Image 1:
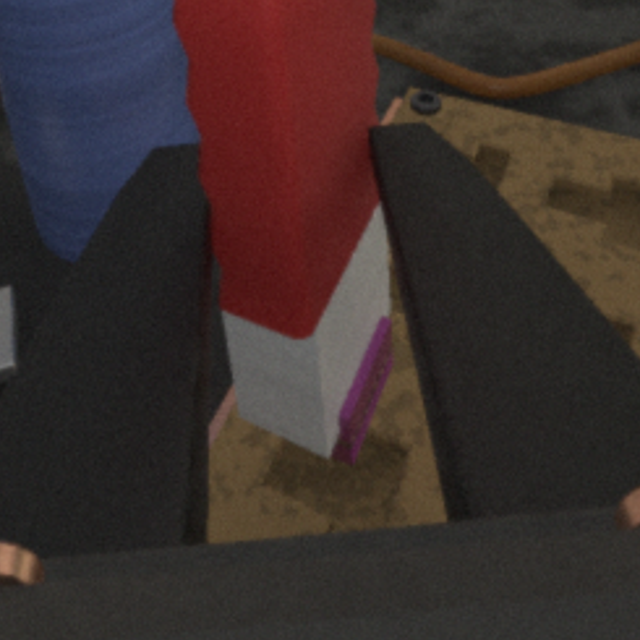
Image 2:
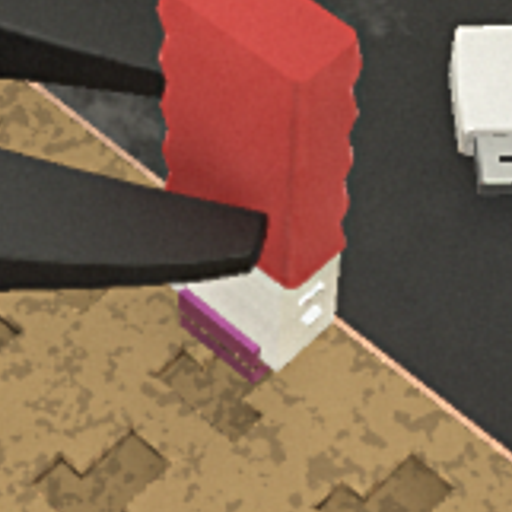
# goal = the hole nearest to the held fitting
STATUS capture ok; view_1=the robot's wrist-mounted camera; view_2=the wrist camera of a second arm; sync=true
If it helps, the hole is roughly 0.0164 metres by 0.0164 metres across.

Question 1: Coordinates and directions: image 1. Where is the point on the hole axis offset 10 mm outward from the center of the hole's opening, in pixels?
(325,429)
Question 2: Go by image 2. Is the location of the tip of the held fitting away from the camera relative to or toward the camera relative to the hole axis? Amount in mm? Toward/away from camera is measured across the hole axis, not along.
Toward, 1 mm
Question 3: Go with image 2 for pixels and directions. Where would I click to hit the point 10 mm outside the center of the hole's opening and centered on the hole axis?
(233,334)
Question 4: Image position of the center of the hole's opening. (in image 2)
(232,371)
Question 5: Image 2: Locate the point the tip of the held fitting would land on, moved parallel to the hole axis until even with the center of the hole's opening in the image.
(248,374)
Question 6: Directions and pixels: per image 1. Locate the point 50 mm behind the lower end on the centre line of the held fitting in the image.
(290,76)
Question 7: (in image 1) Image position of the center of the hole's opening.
(330,478)
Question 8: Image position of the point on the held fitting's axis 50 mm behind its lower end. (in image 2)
(256,103)
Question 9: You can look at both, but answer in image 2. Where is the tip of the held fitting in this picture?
(250,326)
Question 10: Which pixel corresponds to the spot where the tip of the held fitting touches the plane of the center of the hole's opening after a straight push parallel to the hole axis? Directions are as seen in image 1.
(328,459)
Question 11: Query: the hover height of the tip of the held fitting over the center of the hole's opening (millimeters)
13 mm
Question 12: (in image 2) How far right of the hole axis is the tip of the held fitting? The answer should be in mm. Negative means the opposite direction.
2
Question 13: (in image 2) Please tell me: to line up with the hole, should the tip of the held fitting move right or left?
Left
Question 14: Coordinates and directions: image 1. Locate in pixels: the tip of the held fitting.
(322,393)
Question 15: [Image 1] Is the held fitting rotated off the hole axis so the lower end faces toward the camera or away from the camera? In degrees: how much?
0°
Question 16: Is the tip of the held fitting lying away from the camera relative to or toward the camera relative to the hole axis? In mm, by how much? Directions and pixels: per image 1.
Away, 3 mm
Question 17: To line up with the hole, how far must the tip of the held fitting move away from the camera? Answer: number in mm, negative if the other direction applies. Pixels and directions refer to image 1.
-3
